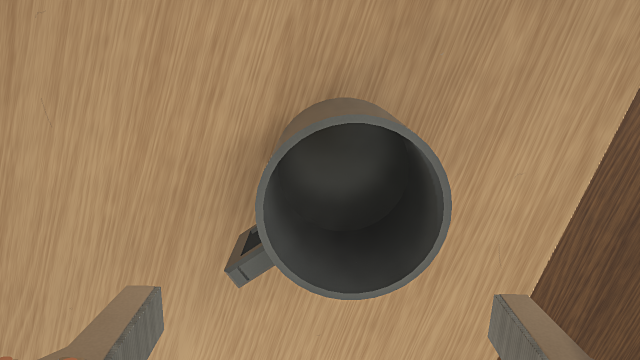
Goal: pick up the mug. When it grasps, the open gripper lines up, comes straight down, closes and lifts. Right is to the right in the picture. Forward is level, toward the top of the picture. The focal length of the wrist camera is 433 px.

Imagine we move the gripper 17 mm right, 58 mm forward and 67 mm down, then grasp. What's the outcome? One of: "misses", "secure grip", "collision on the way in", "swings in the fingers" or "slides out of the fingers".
slides out of the fingers

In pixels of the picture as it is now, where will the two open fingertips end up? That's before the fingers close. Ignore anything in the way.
(240, 107) and (483, 114)

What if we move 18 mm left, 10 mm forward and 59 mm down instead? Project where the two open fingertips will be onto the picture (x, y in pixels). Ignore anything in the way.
(166, 216) and (404, 222)

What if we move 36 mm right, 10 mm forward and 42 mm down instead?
(282, 229) and (540, 236)

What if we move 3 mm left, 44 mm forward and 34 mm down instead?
(174, 153) and (460, 161)

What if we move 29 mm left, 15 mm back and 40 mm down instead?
(129, 287) and (382, 292)

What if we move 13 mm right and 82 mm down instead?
(243, 218) and (453, 223)

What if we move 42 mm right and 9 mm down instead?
(291, 293) and (599, 300)

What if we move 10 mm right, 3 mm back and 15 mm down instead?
(205, 291) and (501, 298)

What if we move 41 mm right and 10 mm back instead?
(289, 335) and (608, 342)
